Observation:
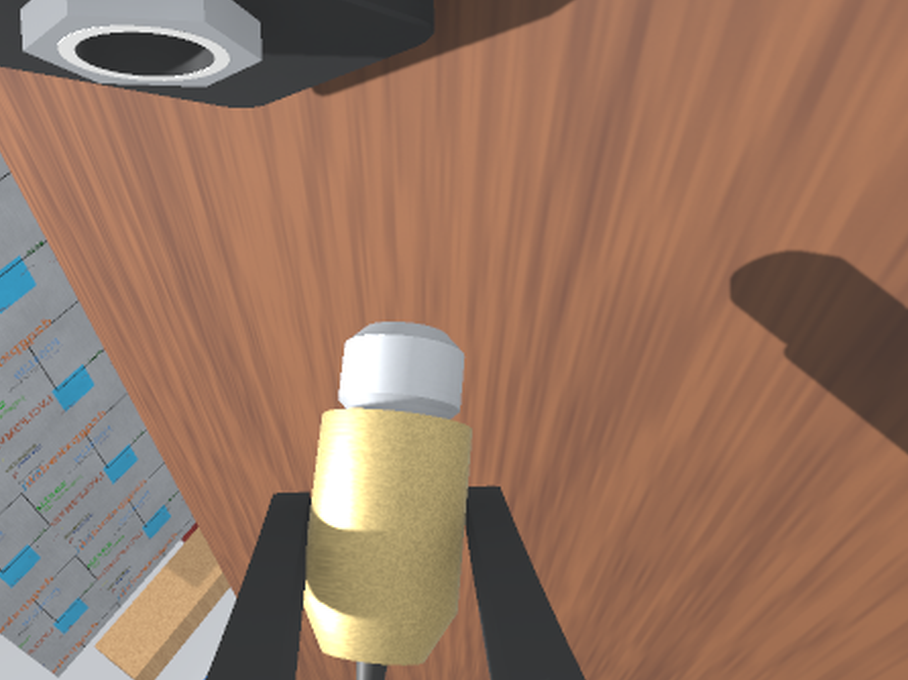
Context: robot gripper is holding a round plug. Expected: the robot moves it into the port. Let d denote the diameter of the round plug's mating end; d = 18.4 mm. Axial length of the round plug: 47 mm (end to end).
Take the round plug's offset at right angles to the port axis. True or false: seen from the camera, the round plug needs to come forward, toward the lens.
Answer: True

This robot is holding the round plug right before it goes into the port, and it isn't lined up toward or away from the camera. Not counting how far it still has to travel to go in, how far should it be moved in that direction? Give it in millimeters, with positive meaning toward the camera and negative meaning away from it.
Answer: +1.9 mm

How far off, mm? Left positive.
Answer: -36.3 mm

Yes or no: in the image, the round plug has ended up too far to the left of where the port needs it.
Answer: No

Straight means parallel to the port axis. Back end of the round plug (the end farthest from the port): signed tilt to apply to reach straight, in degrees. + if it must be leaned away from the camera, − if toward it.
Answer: 16°

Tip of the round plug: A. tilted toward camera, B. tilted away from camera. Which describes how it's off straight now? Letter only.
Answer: B

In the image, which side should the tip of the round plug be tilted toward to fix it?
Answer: Left

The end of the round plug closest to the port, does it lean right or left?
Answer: It leans right.
